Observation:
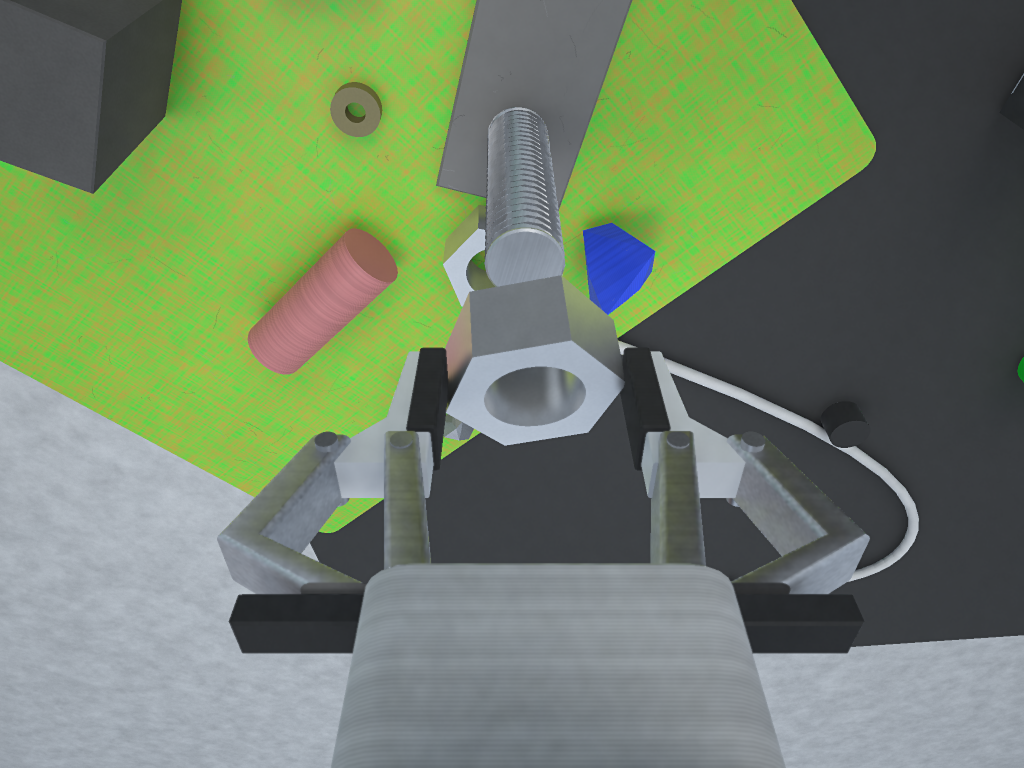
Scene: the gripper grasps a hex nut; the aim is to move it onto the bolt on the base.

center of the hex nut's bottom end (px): x=527, y=333
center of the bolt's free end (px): x=525, y=265
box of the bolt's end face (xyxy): [487, 231, 562, 296]
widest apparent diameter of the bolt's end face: 75 px
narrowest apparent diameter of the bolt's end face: 65 px
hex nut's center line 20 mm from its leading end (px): x=534, y=396
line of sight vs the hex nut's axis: 50 degrees
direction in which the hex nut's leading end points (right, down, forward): [-0.07, -0.80, 0.59]
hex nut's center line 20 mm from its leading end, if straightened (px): x=530, y=385
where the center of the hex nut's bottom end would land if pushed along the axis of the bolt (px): x=524, y=272

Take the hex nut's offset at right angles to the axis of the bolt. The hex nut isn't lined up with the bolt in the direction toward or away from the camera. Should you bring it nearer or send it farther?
Nearer

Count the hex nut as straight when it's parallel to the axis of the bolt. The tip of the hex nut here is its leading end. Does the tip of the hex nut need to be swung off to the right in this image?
Yes.

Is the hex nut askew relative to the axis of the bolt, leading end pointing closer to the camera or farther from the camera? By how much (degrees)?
closer, 12 degrees

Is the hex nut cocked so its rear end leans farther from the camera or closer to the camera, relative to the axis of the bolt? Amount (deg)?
farther, 12 degrees
